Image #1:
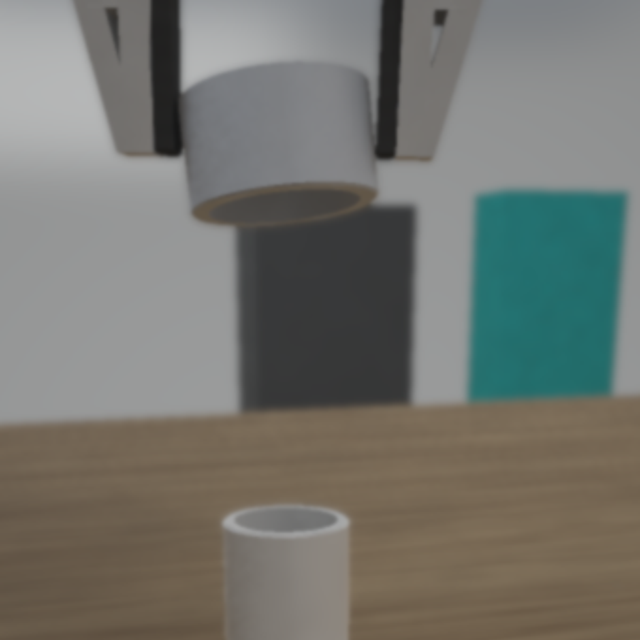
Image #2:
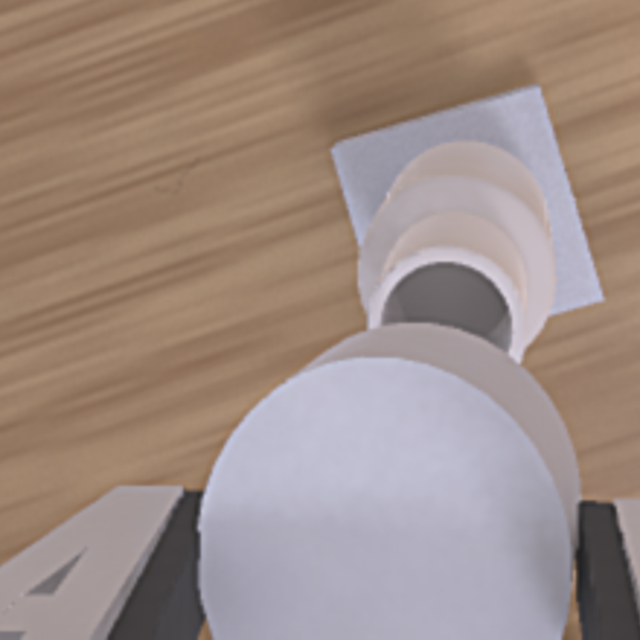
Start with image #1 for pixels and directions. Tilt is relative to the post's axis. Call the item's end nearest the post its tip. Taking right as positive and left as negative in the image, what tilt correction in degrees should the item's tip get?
-5°
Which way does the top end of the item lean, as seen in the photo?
Left
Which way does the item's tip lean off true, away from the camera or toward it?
Toward
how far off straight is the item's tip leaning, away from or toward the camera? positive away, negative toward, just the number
-7°
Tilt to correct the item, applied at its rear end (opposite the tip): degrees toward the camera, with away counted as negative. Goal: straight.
7°
